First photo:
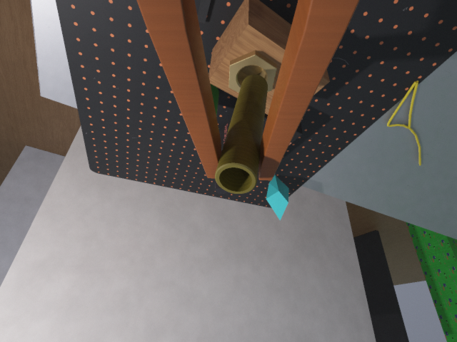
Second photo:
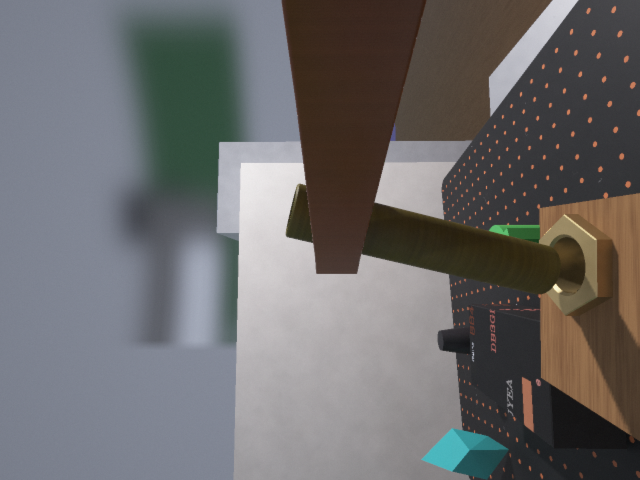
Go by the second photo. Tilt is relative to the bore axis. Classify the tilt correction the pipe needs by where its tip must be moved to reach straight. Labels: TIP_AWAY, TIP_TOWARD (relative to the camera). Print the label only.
TIP_TOWARD
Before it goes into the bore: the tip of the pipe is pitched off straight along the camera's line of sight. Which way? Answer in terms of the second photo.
Away from the lens
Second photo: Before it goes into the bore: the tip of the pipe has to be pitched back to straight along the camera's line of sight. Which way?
Toward the lens
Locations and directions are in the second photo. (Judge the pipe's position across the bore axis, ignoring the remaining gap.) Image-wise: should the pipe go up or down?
Up
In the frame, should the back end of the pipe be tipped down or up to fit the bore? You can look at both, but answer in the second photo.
down
